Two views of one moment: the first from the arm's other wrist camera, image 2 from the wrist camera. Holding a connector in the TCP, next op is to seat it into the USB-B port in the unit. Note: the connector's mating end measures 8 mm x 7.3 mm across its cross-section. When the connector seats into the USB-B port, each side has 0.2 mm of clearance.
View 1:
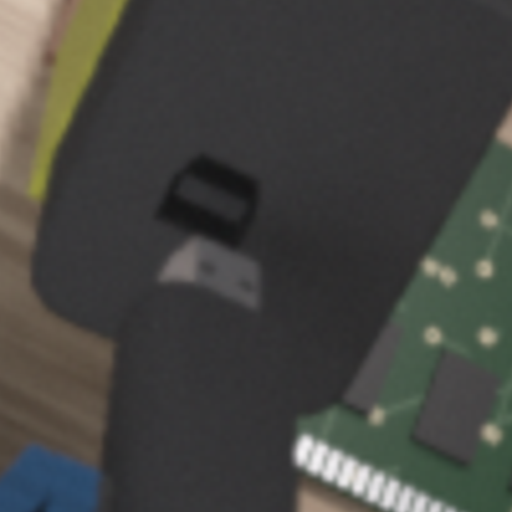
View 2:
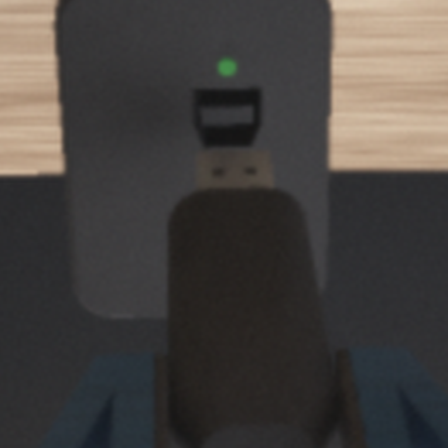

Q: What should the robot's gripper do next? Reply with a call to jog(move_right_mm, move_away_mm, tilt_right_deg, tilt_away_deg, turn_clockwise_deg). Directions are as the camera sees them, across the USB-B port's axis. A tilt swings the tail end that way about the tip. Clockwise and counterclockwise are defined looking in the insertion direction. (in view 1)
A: jog(0.0, 0.0, 0, 0, 0)
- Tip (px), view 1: (208, 283)
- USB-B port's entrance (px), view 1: (211, 202)
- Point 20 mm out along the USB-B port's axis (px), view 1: (207, 296)
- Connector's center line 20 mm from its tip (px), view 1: (203, 393)
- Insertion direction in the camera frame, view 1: [0.00, -0.54, 0.84]
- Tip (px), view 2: (232, 180)
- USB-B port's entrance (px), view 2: (227, 118)
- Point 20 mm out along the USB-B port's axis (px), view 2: (233, 190)
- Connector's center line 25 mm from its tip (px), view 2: (242, 290)
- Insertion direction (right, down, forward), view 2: [0.00, -0.51, 0.86]
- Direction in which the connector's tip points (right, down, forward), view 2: [0.00, -0.51, 0.86]
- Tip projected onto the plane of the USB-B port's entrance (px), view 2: (227, 118)
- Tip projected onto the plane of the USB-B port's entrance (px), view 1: (212, 202)
